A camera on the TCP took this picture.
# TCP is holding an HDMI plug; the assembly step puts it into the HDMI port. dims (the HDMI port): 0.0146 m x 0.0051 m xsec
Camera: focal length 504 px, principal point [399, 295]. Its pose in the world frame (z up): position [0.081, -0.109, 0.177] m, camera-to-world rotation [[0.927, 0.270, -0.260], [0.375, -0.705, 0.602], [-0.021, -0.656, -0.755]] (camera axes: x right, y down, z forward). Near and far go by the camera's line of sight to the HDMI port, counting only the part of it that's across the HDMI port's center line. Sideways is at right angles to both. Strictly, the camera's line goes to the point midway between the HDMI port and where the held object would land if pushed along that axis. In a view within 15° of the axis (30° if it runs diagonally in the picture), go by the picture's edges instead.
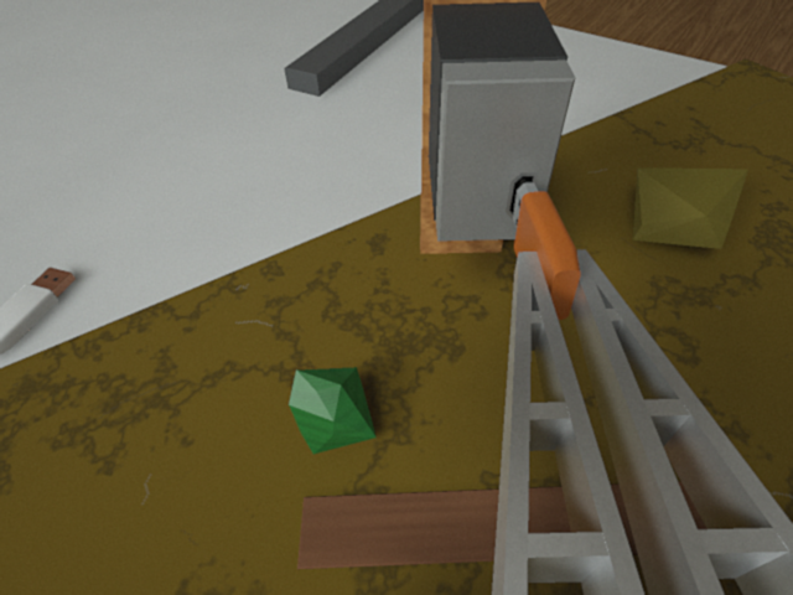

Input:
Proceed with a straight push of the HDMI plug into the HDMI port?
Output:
Not yet. Swing the HDMI plug's rear end 5 degrees left and 4 degrees away from the camera, pivoting on its leading end. Then slide it straight in.
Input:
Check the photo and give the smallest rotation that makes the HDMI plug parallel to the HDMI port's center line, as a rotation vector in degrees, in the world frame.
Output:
[5, 2, -3]
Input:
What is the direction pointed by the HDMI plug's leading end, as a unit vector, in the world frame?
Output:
[-0.44, 0.90, -0.09]
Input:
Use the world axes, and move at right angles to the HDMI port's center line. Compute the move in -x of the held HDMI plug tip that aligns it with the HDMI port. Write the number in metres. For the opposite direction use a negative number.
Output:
0.000
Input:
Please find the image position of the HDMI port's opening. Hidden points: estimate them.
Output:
[520, 196]
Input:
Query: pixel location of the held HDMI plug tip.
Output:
[522, 203]
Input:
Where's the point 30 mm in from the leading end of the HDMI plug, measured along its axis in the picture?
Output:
[551, 272]
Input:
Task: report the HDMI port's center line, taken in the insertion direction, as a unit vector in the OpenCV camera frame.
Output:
[-0.01, -0.75, 0.66]
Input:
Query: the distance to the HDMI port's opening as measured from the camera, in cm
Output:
15.5 cm
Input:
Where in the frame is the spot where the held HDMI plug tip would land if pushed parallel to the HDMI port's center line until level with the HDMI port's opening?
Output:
[520, 196]
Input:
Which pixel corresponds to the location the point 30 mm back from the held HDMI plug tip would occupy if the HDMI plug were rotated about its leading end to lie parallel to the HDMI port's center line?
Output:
[543, 280]
